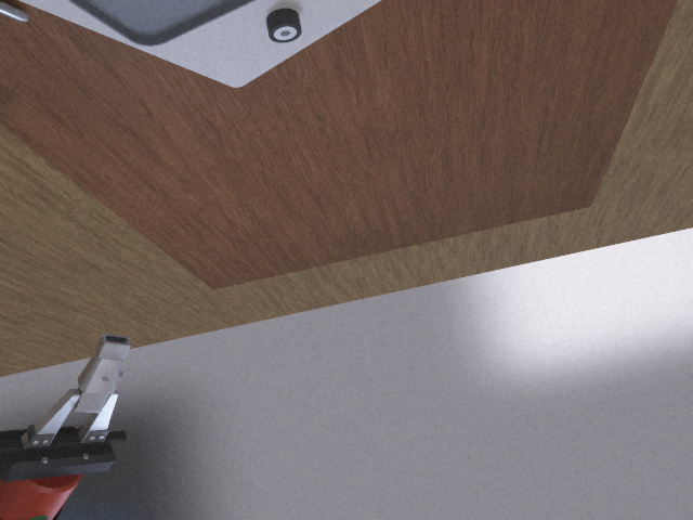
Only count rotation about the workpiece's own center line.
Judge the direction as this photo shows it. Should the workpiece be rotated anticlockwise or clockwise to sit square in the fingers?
anticlockwise

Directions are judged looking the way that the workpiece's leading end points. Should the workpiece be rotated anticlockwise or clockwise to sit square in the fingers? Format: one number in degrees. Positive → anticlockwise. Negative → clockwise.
-9.0
